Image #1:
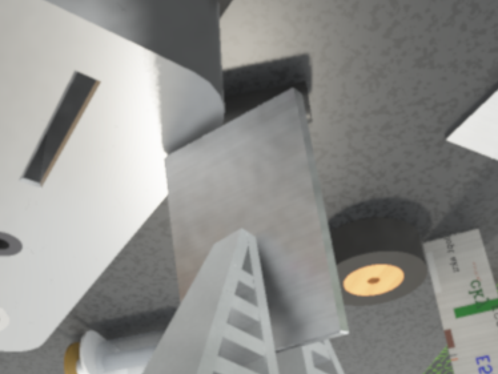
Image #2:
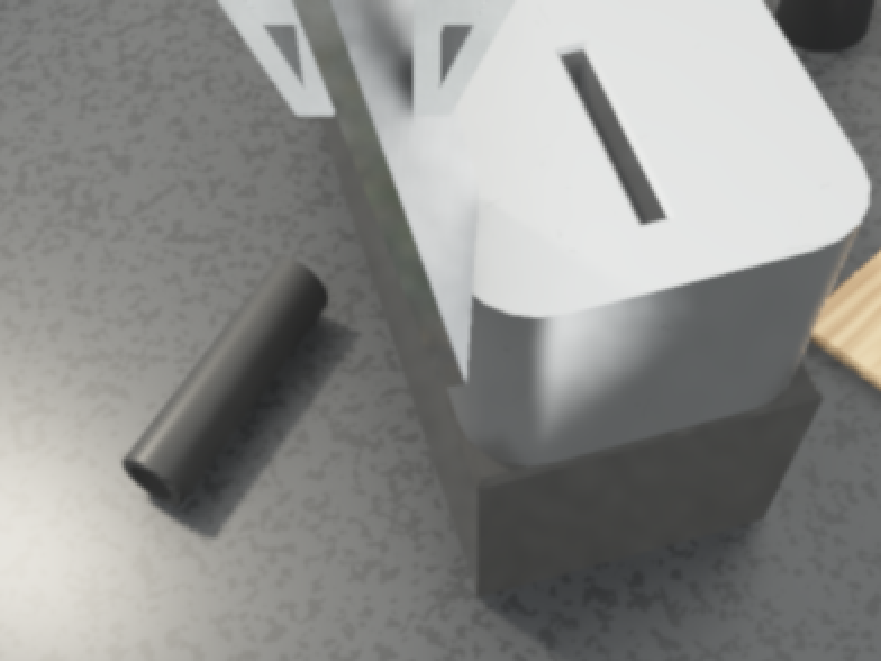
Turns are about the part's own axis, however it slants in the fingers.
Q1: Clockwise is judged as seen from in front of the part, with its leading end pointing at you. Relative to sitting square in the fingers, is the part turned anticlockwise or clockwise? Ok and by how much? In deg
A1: 4° anticlockwise
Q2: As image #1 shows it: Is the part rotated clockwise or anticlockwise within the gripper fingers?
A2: clockwise
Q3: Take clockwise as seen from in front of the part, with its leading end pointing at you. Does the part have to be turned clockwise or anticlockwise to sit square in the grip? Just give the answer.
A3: clockwise
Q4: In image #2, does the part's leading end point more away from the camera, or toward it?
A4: away
